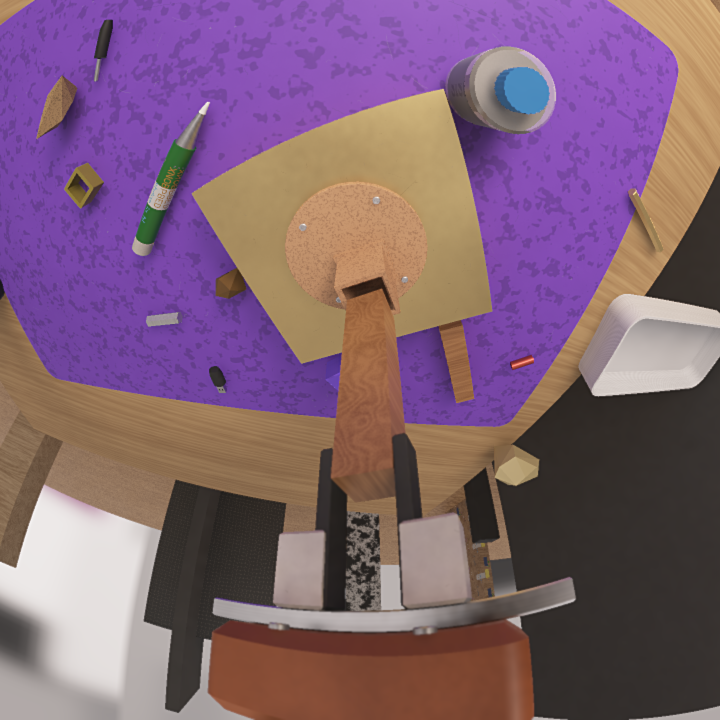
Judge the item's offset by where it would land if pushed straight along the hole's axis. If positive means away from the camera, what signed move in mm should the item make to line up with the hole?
-3.5 mm
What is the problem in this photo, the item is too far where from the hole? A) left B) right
B
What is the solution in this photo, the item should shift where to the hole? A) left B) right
A
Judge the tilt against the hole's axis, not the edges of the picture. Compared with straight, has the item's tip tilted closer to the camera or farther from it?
Farther from the camera.
